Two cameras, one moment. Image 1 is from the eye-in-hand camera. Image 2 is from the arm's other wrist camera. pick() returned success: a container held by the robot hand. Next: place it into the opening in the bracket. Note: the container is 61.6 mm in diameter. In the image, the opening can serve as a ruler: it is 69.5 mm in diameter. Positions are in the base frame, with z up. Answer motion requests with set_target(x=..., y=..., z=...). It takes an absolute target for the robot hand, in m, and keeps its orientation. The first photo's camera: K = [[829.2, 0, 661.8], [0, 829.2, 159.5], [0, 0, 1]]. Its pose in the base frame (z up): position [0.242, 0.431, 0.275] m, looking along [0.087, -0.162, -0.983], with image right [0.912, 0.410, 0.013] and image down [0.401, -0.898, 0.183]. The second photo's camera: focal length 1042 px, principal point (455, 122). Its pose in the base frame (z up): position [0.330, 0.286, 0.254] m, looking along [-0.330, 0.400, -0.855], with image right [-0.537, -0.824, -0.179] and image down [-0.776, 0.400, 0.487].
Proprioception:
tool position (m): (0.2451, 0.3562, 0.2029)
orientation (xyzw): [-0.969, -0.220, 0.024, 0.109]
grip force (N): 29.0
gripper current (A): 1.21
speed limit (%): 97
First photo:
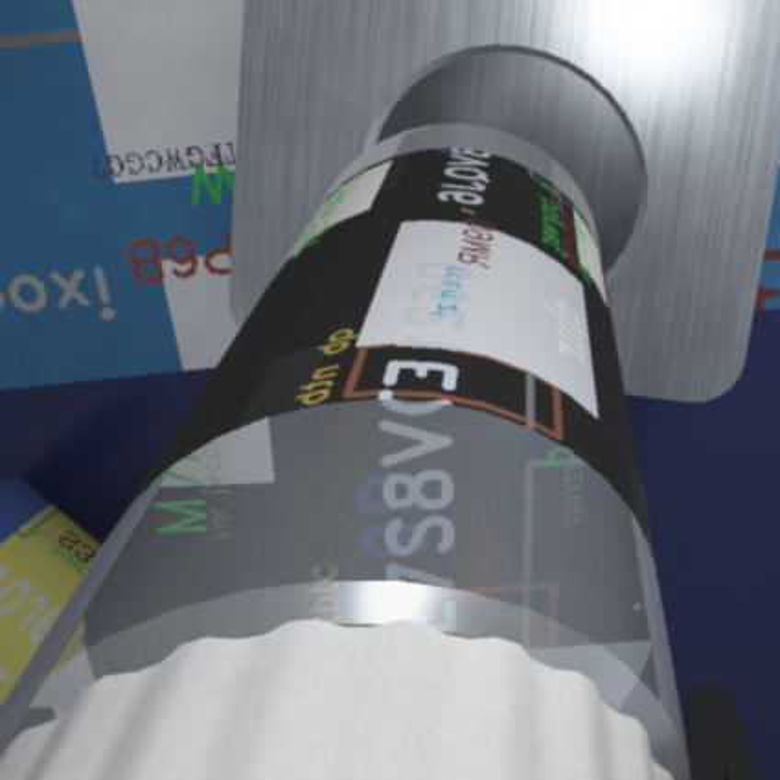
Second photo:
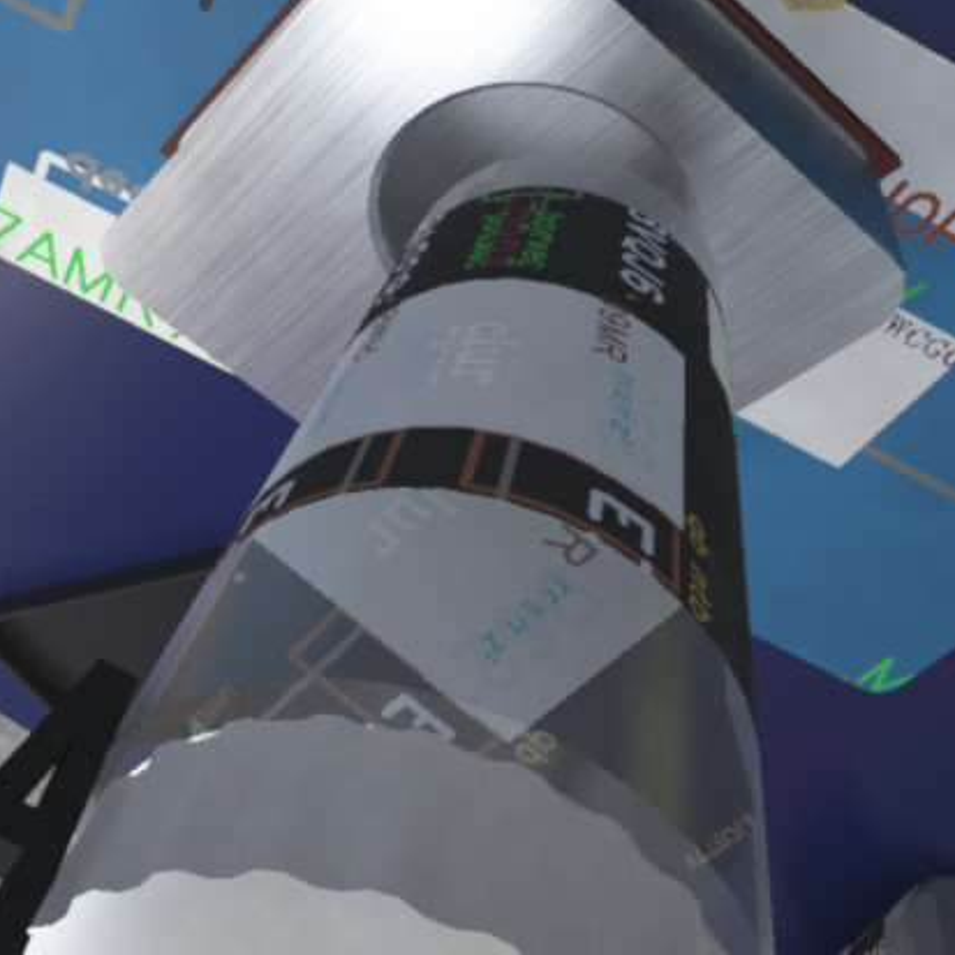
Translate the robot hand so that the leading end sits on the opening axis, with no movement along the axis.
set_target(x=0.2467, y=0.3661, z=0.2029)

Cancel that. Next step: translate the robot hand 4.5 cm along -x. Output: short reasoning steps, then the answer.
Now at (0.2451, 0.3562, 0.2029)
Move by (-0.0450, 0.0000, 0.0000)
x: 0.2451 - 0.0450 = 0.2001
y: 0.3562 + 0.0000 = 0.3562
z: 0.2029 + 0.0000 = 0.2029
=> set_target(x=0.2001, y=0.3562, z=0.2029)
